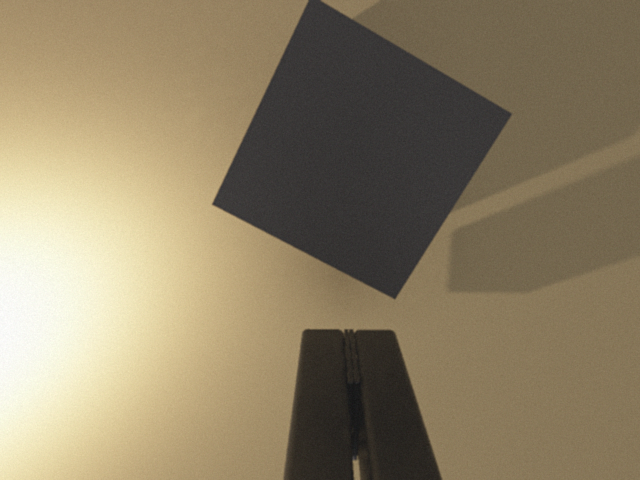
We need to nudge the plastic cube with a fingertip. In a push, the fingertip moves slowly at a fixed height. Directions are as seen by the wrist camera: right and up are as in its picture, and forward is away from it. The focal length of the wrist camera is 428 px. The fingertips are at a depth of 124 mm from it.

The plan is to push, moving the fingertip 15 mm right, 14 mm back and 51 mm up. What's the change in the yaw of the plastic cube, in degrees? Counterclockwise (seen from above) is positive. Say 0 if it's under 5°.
39

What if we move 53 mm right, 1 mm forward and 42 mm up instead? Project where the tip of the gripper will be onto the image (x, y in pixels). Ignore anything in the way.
(528, 218)

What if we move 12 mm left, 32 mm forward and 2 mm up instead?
(308, 332)

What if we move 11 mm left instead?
(309, 362)

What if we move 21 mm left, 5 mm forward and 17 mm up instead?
(275, 300)

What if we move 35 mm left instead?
(225, 362)
